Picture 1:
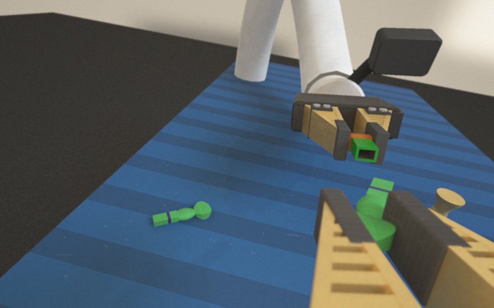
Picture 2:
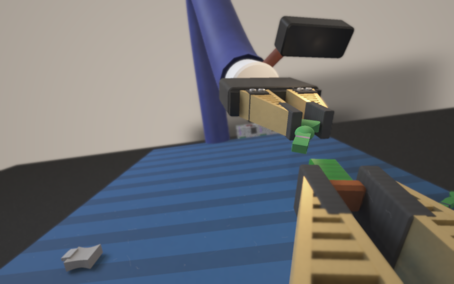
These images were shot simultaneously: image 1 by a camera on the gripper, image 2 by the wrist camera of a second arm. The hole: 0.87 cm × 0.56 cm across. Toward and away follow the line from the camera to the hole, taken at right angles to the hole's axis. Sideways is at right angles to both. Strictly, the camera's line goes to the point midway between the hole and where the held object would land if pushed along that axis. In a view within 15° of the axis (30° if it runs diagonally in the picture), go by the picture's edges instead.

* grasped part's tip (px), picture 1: (382, 184)
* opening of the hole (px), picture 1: (366, 154)
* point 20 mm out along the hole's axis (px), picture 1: (375, 168)
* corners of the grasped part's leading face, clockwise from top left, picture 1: (374, 177), (393, 182), (390, 191), (372, 186)
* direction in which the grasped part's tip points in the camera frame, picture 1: [0.55, -0.26, 0.79]
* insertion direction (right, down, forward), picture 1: [0.20, -0.34, 0.92]
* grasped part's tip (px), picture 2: (299, 148)
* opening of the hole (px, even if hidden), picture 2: (321, 167)
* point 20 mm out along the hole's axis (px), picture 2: (308, 148)
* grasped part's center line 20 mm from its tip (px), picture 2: (303, 136)
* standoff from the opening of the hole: 28.8 mm
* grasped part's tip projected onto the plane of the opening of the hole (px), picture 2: (315, 175)
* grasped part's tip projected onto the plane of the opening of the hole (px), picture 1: (368, 161)
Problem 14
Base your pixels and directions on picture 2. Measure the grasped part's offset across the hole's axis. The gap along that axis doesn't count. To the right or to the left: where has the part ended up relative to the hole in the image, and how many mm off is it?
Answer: To the left, 4.0 mm
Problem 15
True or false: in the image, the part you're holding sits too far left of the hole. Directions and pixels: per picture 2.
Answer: True
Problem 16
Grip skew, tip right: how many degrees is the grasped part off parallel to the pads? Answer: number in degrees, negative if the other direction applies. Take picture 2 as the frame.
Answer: -32
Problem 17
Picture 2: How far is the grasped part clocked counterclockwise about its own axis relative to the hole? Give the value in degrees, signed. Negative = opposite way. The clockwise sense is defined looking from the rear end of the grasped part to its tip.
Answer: 0
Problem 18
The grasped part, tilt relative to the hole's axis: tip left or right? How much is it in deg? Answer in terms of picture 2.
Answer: 18° left
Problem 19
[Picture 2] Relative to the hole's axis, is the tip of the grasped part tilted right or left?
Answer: left
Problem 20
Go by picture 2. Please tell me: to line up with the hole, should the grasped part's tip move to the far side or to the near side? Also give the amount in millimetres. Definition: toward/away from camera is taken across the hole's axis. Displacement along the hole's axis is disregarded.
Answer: 2.3 mm to the near side
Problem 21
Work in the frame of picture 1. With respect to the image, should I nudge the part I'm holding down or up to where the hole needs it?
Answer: up
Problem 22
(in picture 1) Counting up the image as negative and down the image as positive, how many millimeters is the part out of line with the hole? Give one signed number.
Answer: +4.3 mm
